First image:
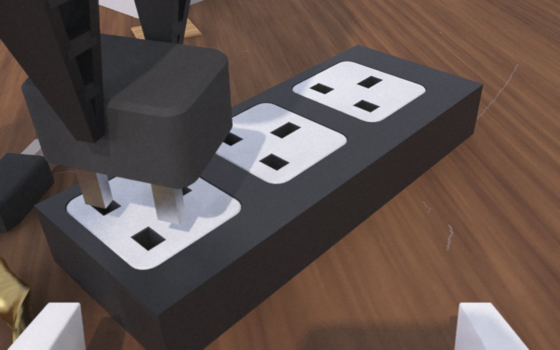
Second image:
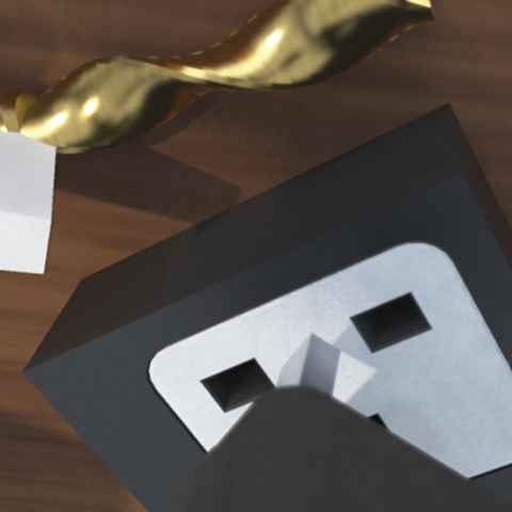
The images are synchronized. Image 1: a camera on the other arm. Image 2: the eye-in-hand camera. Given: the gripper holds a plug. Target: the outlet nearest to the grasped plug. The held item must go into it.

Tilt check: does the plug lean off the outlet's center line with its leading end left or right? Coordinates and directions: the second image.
Right

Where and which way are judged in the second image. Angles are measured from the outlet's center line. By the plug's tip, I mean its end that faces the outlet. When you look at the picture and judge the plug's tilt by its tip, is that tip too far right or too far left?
The tip is too far right.

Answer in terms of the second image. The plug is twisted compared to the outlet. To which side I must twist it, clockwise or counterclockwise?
Clockwise

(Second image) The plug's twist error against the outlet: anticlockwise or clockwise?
The twist error is anticlockwise.

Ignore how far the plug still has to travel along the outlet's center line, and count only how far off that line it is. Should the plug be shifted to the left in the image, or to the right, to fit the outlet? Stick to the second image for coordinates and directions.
It should be shifted to the right.

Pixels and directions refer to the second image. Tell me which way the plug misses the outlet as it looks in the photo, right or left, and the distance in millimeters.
Left, 2.4 millimeters

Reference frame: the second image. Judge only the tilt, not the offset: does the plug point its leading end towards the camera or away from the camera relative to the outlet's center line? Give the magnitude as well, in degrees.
Towards, 1°

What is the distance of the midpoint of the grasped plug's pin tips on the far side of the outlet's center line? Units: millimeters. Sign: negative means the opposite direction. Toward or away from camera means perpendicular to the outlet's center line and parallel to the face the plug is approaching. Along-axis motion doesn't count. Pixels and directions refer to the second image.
0.6
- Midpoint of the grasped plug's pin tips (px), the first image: (151, 189)
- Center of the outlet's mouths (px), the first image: (153, 205)
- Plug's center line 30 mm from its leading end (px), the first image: (133, 98)
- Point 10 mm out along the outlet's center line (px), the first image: (147, 178)
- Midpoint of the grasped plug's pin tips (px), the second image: (326, 451)
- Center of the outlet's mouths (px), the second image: (348, 407)
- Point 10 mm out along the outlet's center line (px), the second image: (344, 462)
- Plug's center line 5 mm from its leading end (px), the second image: (320, 481)
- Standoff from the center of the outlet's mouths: 7.6 mm
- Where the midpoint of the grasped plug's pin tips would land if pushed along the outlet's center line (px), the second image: (330, 410)
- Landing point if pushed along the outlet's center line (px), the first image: (155, 210)
